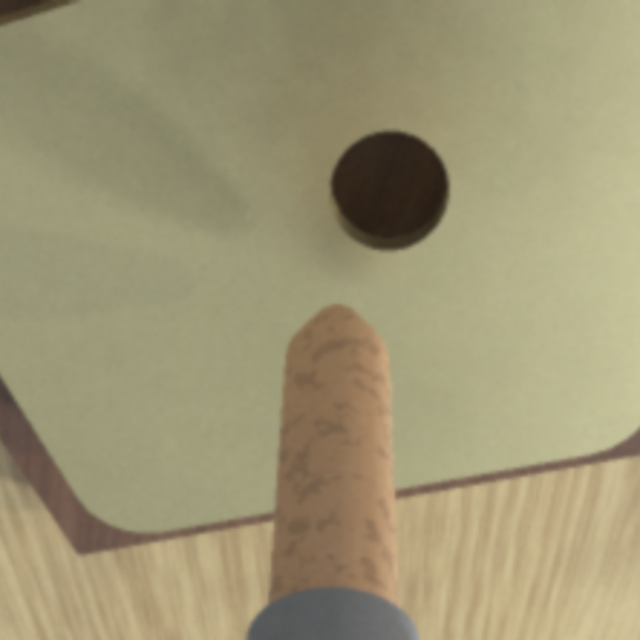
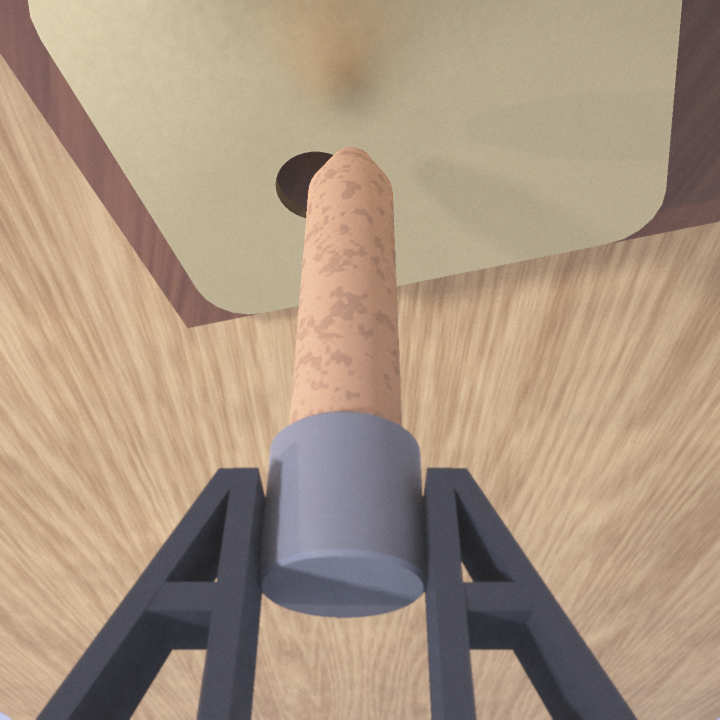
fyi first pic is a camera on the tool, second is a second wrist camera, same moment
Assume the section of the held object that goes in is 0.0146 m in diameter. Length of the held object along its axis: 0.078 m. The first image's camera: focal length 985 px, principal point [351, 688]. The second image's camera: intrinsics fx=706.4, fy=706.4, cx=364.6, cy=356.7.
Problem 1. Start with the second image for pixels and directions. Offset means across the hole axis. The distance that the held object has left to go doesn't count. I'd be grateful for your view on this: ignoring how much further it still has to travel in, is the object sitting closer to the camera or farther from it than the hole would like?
closer
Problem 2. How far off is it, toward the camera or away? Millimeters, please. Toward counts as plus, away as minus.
+14.0 mm
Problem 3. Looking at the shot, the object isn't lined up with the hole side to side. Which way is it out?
Right
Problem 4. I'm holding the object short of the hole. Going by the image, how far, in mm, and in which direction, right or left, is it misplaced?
6.5 mm, right
